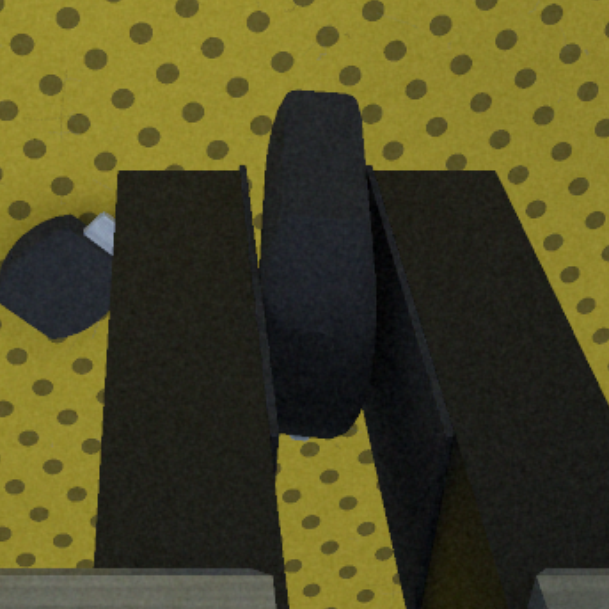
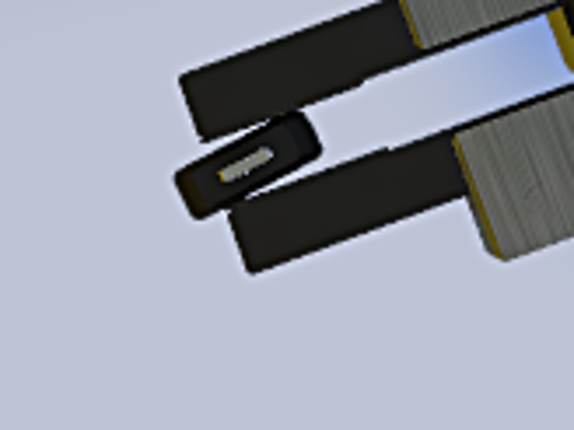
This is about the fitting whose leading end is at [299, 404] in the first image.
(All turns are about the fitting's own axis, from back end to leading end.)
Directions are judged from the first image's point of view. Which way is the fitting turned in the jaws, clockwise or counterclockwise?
clockwise
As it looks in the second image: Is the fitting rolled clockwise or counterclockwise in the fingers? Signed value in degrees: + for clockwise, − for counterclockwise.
-8
